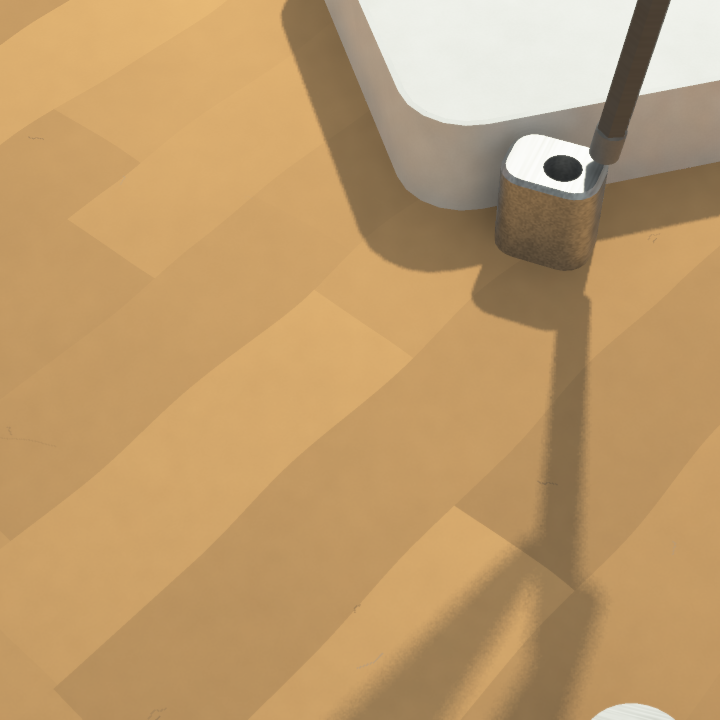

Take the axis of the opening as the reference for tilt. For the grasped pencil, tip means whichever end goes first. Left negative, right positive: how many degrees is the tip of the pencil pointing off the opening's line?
-6°
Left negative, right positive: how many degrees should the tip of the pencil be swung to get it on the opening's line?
6°
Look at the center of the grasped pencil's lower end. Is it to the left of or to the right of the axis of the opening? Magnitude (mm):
Right, 13 mm
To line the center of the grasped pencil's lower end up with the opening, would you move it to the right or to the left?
Left
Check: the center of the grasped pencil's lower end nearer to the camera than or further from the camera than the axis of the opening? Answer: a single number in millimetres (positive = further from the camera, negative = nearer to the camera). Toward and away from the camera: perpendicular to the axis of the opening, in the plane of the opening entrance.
+6
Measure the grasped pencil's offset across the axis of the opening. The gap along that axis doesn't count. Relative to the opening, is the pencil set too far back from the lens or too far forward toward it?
Too far back from the lens, 6 mm.
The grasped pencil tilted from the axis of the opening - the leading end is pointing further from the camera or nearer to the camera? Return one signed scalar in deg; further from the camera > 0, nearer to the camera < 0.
+4
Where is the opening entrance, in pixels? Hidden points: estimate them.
x=562, y=168
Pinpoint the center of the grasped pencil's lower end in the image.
x=603, y=155
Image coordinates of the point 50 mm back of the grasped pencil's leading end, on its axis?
x=638, y=49
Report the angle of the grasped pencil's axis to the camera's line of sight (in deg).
45°
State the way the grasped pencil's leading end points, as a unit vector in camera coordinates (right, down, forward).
[-0.08, 0.57, 0.82]
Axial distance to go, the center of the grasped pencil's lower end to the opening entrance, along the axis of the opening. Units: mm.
3 mm
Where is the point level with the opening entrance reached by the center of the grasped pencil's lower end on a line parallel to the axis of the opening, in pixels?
x=602, y=162
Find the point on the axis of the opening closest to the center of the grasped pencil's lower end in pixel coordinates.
x=563, y=161
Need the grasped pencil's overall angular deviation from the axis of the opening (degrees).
7°
